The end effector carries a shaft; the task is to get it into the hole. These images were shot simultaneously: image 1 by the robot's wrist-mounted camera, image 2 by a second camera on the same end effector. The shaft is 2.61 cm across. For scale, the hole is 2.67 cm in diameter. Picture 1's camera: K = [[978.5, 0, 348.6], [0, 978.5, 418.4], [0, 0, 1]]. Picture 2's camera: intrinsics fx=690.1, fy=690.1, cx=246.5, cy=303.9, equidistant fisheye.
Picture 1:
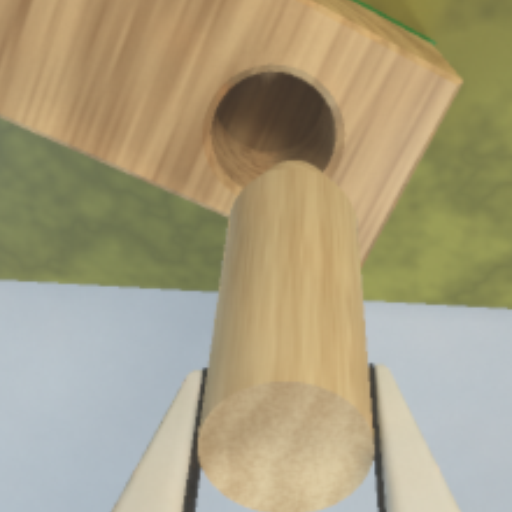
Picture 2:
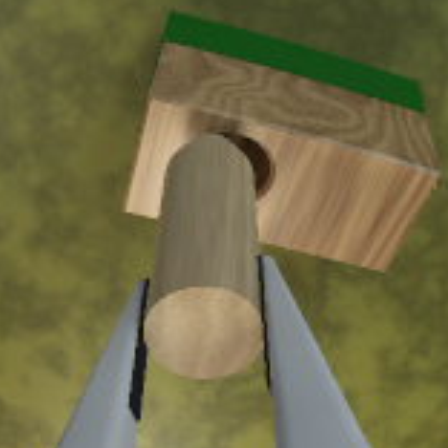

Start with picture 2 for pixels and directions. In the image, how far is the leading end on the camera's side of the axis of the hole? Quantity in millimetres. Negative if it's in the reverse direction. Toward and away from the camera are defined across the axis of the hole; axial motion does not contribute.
9.1
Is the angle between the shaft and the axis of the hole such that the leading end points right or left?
left
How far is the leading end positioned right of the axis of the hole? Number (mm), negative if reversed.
-6.5
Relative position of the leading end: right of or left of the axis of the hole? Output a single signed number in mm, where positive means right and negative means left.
-6.5
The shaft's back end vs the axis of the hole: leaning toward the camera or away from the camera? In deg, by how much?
toward, 7.9°
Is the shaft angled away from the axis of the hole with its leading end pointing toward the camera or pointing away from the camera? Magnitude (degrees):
away, 7.9°
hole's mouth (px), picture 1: [274, 138]
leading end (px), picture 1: [294, 194]
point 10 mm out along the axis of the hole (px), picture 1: [276, 152]
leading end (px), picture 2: [210, 155]
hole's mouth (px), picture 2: [229, 170]
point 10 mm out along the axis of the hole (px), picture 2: [228, 189]
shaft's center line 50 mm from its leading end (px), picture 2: [207, 245]
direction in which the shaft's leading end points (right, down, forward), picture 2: [-0.03, -0.63, 0.78]
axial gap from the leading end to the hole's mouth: 5.1 mm
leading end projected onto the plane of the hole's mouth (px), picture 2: [211, 146]
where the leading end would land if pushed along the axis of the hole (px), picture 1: [293, 186]
